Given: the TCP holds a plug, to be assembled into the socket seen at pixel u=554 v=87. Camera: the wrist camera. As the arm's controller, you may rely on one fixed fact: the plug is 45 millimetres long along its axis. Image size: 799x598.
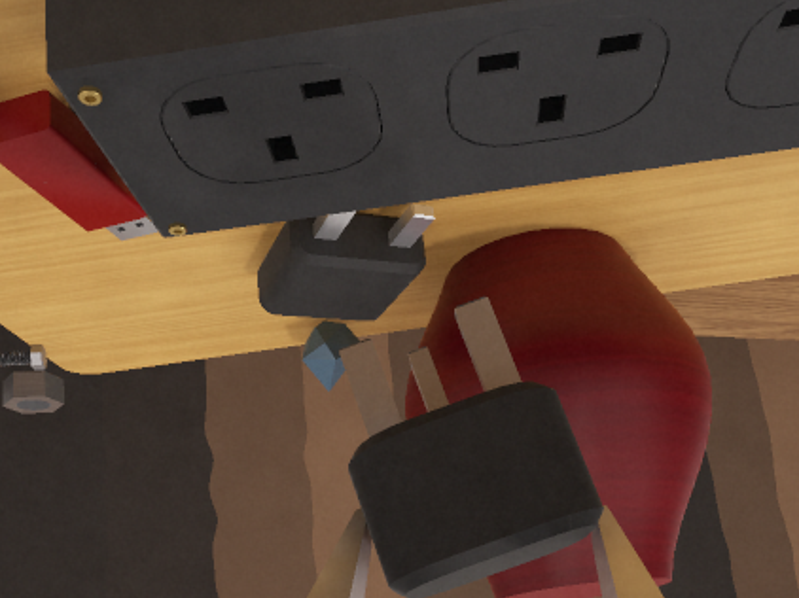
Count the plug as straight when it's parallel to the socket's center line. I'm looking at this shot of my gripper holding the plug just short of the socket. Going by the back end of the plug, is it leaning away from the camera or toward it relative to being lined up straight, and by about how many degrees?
Away from the camera, 3°
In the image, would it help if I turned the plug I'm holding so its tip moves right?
Yes
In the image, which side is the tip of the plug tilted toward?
Left
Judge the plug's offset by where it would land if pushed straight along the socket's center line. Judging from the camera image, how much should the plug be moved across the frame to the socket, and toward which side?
33 mm toward the right
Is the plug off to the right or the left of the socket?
It's off to the left.
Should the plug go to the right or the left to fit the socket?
It should go to the right.
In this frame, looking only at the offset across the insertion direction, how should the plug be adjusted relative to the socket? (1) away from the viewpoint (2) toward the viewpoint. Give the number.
2
